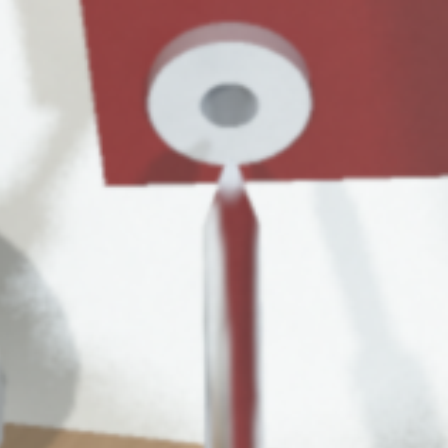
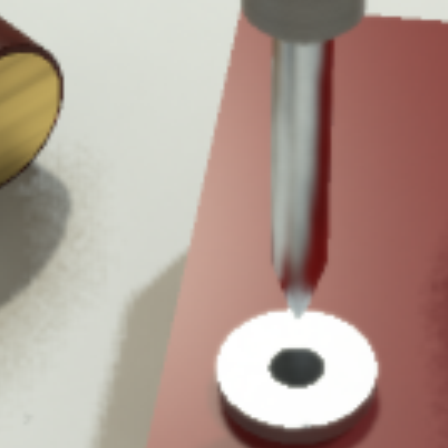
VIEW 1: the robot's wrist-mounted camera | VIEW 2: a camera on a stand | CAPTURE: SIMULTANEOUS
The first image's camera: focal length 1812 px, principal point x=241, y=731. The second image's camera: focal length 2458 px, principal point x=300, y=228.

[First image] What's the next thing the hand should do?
It's lined up and straight, so push it straight in.
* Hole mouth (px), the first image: x=229, y=105
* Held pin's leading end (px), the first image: x=230, y=162
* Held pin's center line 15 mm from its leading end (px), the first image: x=232, y=292
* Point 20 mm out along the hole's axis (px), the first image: x=232, y=276
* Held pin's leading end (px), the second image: x=298, y=317
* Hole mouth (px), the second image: x=296, y=367
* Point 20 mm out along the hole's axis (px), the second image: x=299, y=213
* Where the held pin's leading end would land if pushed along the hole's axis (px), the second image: x=297, y=367
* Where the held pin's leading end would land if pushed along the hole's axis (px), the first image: x=230, y=106
